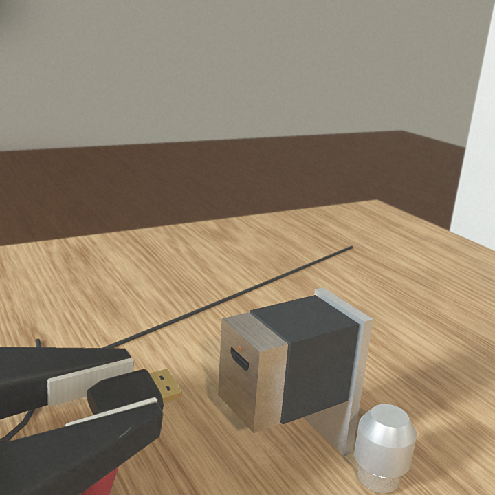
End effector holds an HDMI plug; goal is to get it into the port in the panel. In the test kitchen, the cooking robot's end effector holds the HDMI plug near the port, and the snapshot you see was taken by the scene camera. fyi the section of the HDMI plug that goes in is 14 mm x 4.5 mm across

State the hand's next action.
Roll the HDMI plug 11 deg counterclockwise, as seen from its rear end. Move the HDMI plug 2.3 mm toward the top of the picture and 1.8 mm to the near side. Then slide it straight in.
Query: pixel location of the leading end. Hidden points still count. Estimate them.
(174, 384)
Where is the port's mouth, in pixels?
(239, 359)
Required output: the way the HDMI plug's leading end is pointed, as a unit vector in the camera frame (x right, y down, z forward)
[0.85, -0.15, 0.51]
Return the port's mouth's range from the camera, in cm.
25.6 cm
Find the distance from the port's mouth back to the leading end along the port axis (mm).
29.9 mm
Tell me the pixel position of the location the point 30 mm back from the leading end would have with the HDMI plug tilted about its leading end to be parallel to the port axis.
(100, 405)
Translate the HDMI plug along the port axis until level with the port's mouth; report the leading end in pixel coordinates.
(238, 365)
